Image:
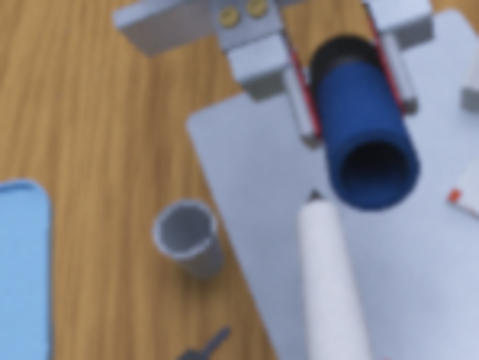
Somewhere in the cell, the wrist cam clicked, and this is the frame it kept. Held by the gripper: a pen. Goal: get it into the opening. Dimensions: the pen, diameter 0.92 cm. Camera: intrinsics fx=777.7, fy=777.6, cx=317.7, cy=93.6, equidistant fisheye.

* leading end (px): [314, 190]
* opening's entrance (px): [374, 171]
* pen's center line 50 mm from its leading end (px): [328, 281]
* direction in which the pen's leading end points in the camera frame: [-0.05, -0.18, 0.98]
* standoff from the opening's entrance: 0.2 mm
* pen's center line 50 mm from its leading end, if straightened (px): [330, 327]
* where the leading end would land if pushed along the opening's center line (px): [314, 190]
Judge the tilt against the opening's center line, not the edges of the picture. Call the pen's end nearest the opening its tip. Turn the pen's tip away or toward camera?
toward
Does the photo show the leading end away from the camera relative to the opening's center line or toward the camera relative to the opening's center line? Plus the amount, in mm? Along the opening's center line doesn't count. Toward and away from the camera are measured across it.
away, 1.7 mm
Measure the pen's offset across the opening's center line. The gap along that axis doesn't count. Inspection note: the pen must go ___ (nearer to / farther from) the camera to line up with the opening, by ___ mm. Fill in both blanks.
Nearer to, 1.7 mm
